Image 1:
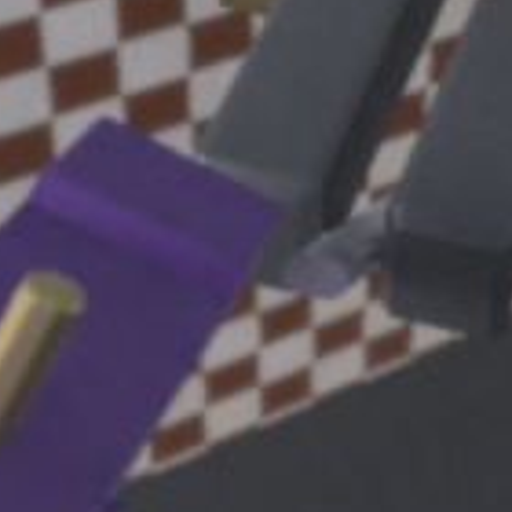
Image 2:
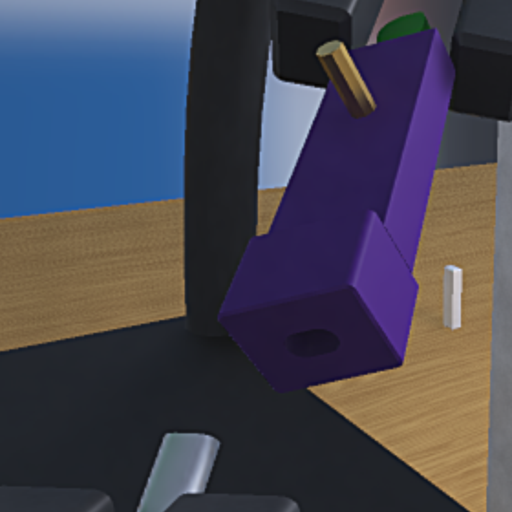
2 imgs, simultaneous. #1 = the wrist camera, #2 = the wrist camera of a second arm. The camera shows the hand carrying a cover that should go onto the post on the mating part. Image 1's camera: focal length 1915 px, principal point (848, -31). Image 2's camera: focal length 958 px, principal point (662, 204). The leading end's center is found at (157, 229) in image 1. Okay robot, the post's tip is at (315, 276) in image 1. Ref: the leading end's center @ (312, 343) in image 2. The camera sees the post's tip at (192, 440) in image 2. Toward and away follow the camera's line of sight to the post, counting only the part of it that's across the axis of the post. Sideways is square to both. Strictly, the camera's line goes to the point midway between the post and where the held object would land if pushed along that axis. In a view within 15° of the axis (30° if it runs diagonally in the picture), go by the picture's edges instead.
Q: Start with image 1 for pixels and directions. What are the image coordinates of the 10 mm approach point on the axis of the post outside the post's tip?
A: (280, 302)
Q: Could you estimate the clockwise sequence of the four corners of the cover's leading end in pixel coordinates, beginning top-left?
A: (101, 109), (288, 205), (210, 345), (25, 253)
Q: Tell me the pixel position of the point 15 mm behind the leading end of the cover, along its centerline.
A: (84, 320)
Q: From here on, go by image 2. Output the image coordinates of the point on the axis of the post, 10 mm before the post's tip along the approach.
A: (224, 347)
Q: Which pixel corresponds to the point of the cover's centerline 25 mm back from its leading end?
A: (360, 186)
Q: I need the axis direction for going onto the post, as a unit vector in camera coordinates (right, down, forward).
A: [-0.03, 0.79, -0.61]
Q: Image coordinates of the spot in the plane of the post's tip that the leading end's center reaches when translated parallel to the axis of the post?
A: (286, 431)
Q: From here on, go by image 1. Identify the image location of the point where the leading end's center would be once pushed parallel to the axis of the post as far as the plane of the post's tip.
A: (197, 210)
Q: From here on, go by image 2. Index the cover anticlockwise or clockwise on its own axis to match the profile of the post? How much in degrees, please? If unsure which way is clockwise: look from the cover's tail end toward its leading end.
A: Anticlockwise, 16°
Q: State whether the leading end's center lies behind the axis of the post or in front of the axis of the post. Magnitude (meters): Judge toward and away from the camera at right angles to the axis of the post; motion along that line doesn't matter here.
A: In front, 0.0065 m
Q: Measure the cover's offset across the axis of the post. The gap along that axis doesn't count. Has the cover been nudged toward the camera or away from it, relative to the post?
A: Toward it
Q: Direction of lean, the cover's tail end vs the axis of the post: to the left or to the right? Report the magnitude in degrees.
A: Right, 2°
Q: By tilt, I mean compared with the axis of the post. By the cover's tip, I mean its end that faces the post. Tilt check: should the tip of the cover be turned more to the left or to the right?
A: right
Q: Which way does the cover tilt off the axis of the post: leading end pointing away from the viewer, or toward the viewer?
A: Toward
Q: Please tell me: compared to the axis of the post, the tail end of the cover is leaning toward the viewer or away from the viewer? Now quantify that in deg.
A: Away, 13°
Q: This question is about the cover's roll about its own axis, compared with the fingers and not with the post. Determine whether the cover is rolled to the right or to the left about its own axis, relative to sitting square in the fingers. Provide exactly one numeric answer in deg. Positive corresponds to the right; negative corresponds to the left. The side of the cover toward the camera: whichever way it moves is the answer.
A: -28
